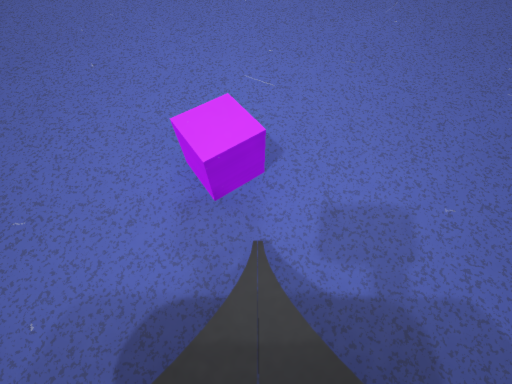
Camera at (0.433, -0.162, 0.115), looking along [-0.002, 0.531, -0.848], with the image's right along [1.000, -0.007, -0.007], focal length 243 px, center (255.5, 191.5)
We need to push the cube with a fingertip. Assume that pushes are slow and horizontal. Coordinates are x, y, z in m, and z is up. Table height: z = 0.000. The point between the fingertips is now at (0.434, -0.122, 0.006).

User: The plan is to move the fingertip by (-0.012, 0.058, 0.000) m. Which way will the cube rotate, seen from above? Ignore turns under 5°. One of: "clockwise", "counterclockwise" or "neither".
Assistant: counterclockwise

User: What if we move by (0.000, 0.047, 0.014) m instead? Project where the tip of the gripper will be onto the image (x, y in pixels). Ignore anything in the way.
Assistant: (256, 148)

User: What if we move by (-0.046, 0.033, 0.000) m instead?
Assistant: (172, 186)

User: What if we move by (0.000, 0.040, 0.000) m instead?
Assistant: (257, 174)
